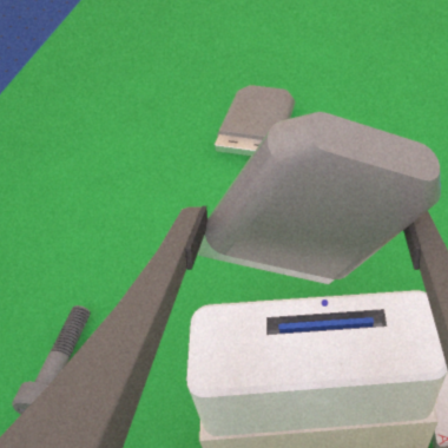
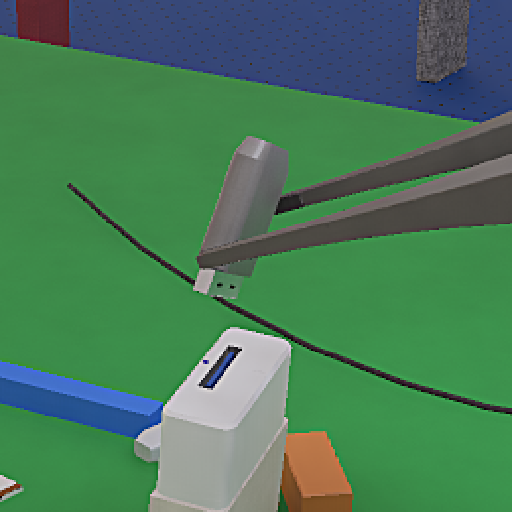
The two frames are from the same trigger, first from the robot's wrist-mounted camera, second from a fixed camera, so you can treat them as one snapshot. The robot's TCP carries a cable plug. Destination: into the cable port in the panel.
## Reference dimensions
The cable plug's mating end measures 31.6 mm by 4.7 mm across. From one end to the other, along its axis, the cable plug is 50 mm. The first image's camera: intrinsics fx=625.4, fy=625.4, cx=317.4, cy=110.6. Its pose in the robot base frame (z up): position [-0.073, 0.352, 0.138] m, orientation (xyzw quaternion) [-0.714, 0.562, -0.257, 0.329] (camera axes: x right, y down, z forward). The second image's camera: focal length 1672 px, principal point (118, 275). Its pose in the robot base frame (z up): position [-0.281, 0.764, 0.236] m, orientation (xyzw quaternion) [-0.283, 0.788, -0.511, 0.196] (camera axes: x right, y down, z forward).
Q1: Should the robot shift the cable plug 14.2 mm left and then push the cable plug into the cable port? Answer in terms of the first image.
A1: No. That move goes the wrong way. Tilt the cable plug's back end 25° left and 7° farther from the camera, pivoting on its tip. Turn it 4° counterclockwise, as seen from its back end. Move the cable plug 14.2 mm right. Then guide it straight in.
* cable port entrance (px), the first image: (326, 321)
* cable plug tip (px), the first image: (266, 261)
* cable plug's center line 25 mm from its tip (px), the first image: (312, 212)
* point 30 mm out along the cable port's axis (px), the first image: (328, 262)
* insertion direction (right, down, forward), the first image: [0.00, 0.70, 0.71]
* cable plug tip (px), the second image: (215, 295)
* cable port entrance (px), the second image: (220, 366)
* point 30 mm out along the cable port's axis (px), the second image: (228, 284)
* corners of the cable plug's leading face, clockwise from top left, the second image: (192, 290), (223, 294), (236, 299), (206, 295)
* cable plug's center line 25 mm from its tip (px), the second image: (241, 219)
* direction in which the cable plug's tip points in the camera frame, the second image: [-0.33, 0.94, 0.07]
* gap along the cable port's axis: 32.4 mm
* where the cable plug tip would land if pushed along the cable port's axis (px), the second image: (206, 385)
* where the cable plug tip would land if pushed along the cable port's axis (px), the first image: (272, 325)
